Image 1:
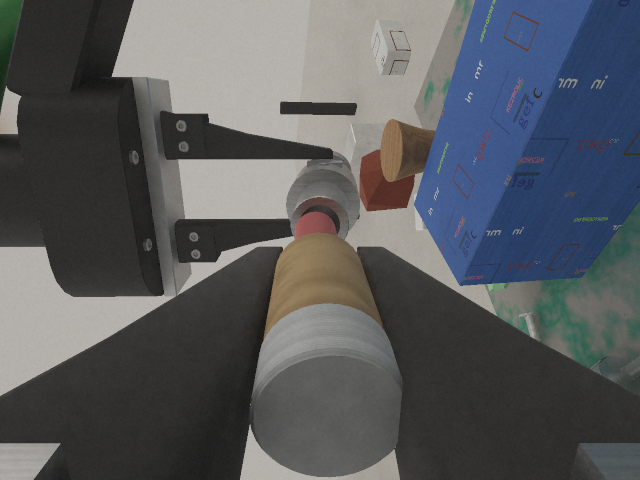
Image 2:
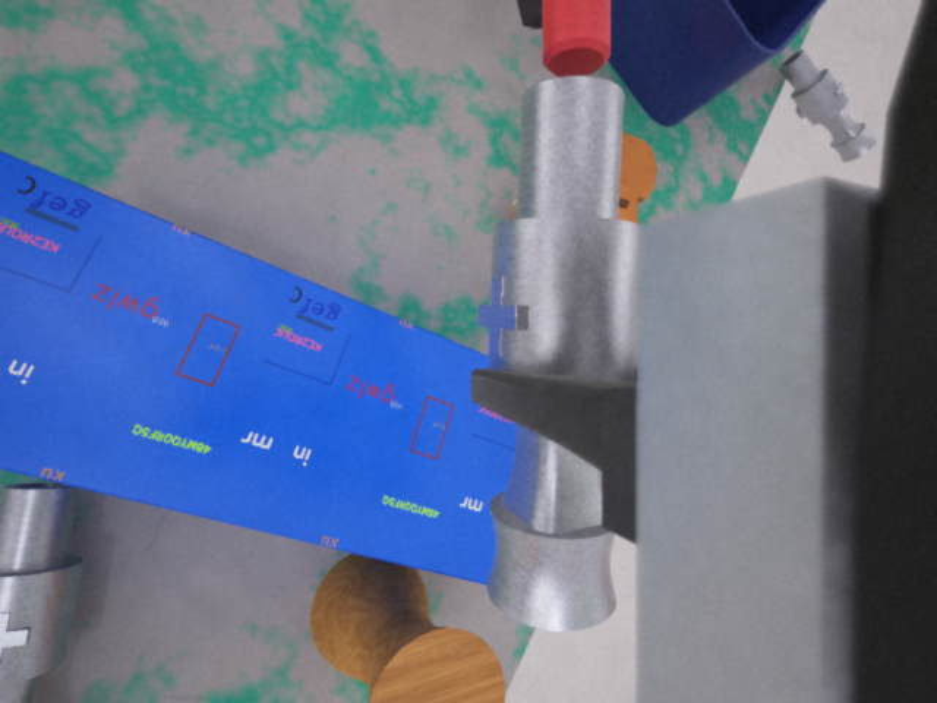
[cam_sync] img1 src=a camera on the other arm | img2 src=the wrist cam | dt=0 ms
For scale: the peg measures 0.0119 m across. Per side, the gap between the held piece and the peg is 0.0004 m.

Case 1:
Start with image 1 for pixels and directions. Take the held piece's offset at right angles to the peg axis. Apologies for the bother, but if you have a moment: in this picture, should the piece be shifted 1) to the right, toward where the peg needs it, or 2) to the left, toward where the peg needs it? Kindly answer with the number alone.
2
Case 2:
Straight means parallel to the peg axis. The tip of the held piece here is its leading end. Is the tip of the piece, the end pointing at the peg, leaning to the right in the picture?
No
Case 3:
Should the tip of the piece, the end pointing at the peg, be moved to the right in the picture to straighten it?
Yes
